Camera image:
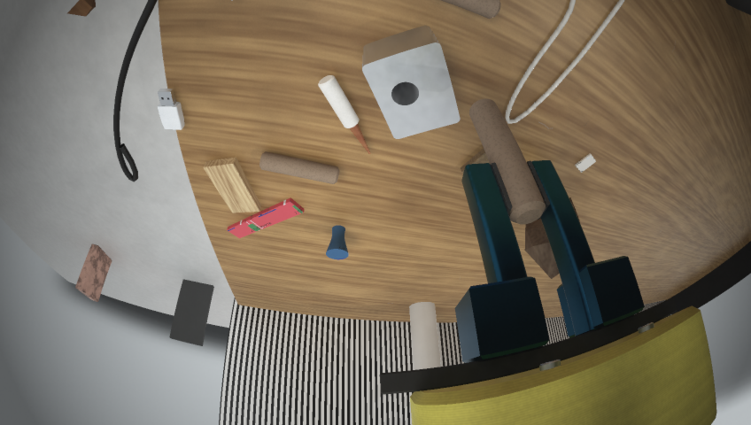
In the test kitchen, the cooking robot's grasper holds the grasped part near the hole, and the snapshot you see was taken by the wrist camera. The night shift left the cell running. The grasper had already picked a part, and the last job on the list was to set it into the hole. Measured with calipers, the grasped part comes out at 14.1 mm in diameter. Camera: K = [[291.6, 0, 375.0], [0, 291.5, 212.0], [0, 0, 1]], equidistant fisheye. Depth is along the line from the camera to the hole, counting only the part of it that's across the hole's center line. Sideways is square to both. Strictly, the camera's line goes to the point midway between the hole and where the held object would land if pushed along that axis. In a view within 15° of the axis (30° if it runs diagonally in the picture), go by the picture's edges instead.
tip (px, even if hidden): (481, 108)
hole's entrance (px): (405, 94)
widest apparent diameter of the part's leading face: 20 px
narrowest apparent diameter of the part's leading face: 16 px
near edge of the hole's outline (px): (400, 83)
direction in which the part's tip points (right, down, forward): [-0.06, -0.84, 0.54]
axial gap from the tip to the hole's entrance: 20.5 mm
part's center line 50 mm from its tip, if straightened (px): (517, 186)
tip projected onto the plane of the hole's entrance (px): (470, 87)
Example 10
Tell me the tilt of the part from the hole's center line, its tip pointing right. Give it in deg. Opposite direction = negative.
-1
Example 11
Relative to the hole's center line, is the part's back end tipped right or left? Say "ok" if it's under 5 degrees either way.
ok
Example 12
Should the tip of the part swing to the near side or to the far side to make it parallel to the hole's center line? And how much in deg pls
far side, 4 degrees
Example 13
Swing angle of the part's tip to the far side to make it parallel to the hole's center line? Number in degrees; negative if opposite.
4
